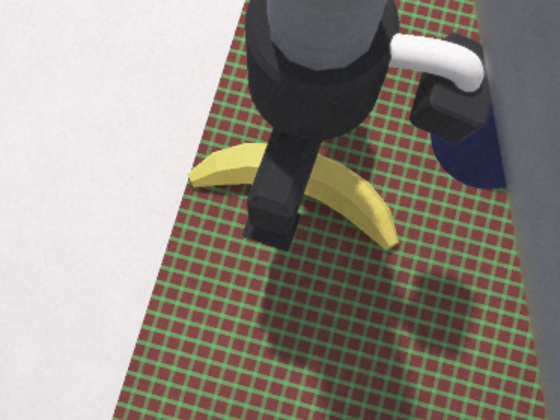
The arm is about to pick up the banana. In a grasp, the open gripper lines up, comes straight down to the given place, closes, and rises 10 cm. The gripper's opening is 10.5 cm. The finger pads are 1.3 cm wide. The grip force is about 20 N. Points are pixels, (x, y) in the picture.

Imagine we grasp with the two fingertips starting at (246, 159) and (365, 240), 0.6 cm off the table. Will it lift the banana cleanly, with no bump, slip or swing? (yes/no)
no
